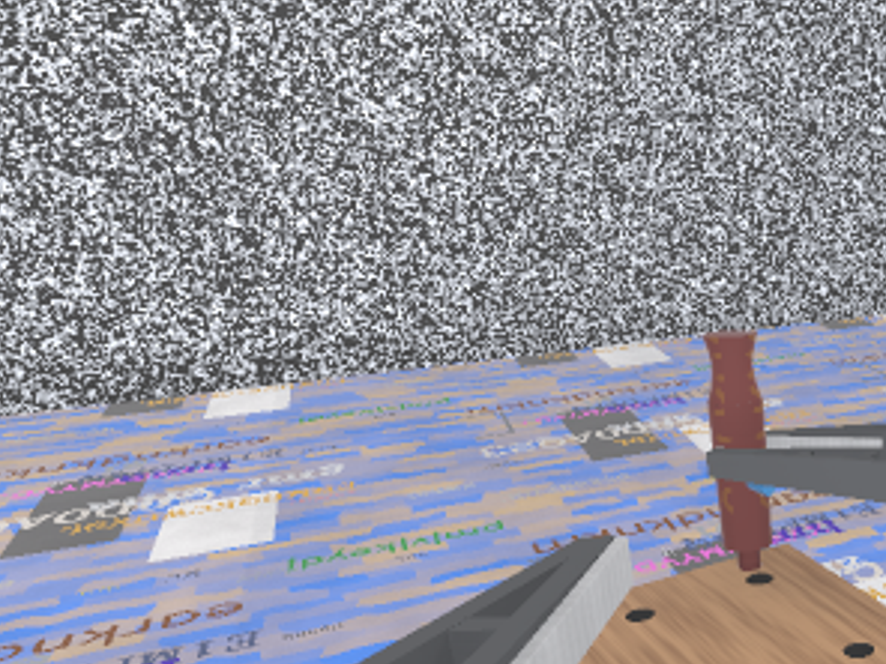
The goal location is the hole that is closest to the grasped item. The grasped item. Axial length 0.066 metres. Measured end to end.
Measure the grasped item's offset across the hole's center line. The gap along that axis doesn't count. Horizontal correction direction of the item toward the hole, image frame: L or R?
R
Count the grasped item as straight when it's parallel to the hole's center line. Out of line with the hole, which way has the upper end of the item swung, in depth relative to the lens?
Away from the lens
